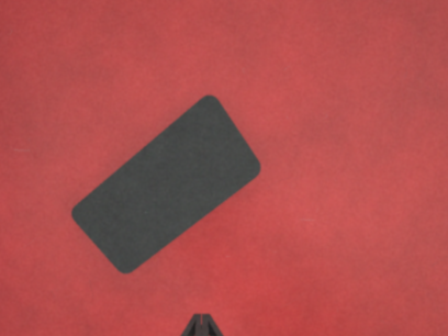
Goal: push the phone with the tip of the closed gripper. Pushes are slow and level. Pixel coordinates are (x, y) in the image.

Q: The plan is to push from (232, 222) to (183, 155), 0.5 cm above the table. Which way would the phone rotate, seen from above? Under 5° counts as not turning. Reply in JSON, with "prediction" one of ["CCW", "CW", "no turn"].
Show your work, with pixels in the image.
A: In the image, it goes mostly up.
The center of mass is at (164, 191).
The push's line passes right of the center of mass.
Pushing up, right of the center of mass, turns it counterclockwise.
Answer: {"prediction": "CCW"}
